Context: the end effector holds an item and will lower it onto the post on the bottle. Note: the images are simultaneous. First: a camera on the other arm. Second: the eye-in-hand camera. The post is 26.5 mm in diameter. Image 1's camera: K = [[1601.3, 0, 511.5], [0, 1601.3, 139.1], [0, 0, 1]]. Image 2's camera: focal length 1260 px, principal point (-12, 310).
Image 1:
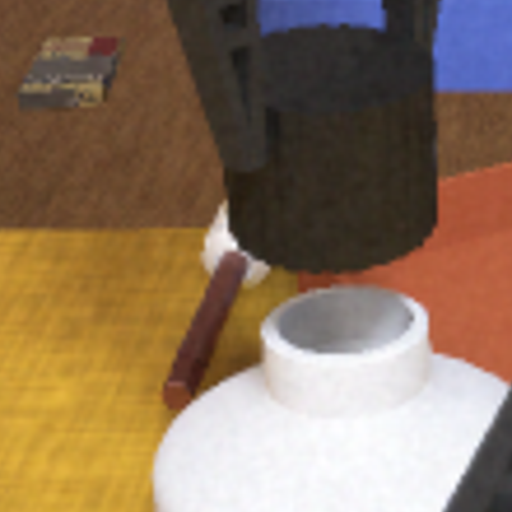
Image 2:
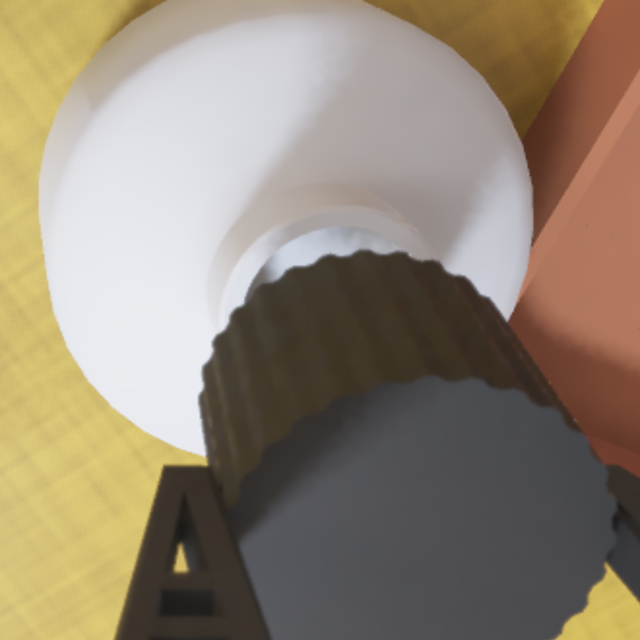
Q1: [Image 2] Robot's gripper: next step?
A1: Swing the item's rear end 4.0° to the right and 4.2° toward the top of the picture, pivoting on its leading end. Shift the item 2.6 mm to the right and 1.0 mm toward the top of the picture. Then push it straight on.
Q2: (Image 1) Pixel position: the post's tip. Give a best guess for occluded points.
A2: (345, 321)
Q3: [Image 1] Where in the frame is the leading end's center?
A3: (333, 219)
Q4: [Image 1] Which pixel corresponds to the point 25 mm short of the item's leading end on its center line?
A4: (326, 70)
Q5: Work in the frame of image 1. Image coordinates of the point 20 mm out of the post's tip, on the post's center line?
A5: (339, 206)
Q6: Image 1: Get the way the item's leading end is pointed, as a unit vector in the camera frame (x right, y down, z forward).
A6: [-0.01, 0.89, 0.45]
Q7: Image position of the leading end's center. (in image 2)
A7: (356, 393)
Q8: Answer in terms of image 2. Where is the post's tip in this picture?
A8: (334, 316)
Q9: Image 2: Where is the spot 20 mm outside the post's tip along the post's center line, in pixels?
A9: (385, 389)
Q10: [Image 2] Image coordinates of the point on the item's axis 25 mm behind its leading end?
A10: (414, 539)
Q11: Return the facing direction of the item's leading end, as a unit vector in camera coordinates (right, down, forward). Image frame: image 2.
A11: [0.07, -0.43, 0.90]
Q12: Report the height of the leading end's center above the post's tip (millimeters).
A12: 18.9 mm
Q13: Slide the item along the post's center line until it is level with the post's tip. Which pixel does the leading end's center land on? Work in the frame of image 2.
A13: (311, 324)
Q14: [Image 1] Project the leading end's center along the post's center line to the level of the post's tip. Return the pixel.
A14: (339, 329)
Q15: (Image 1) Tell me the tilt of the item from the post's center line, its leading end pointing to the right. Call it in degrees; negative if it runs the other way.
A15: -0.5
